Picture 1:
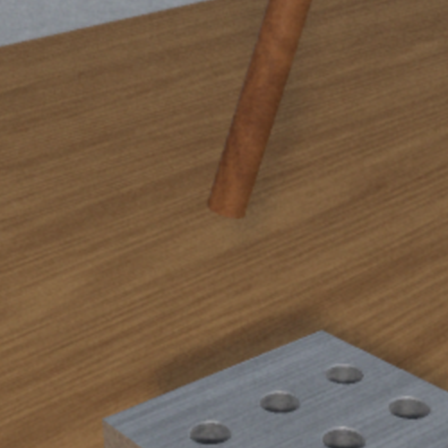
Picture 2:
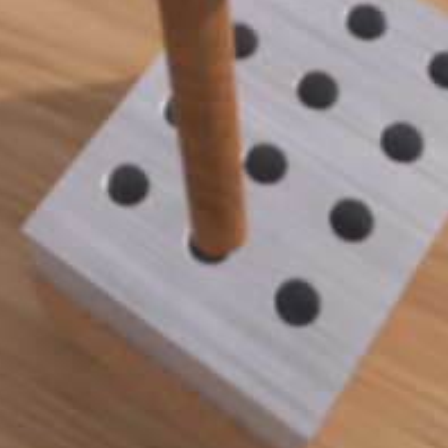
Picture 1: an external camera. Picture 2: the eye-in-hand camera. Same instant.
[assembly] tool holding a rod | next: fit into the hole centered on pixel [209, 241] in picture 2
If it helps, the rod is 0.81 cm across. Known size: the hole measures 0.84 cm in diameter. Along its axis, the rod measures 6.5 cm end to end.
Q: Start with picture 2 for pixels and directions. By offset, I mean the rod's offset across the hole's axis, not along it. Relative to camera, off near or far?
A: Near

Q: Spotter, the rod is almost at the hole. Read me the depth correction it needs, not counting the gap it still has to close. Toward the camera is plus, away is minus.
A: -11 mm

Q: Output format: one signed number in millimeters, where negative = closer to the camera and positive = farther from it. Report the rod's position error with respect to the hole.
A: -11

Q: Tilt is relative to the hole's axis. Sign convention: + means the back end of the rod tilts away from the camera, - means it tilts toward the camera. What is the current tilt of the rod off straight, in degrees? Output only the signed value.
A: +15

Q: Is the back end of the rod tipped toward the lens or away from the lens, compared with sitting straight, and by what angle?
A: Away from the lens, 15°

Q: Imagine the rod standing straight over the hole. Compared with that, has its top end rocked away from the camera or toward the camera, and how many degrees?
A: Away from the camera, 15 degrees.

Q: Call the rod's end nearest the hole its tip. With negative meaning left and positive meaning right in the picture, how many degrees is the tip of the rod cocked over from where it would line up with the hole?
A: 9°

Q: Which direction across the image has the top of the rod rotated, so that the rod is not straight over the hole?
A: Left
